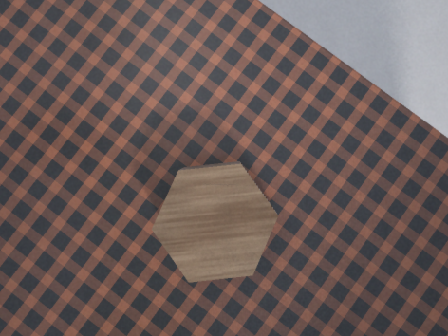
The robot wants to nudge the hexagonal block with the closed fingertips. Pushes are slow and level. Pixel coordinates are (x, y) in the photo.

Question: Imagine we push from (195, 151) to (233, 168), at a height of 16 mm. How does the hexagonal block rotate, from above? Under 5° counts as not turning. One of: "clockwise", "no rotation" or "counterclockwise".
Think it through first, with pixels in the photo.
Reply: In the photo, it goes mostly right.
The center of mass is at (216, 217).
The push's line passes above the center of mass.
Pushing right, above the center of mass, turns it clockwise.
Answer: clockwise
